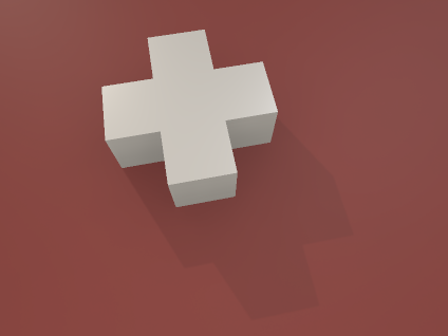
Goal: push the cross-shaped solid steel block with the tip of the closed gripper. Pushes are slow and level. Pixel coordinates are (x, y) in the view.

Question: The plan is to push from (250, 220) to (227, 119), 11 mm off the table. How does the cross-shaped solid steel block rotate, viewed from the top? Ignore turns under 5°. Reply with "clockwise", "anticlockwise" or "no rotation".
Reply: anticlockwise
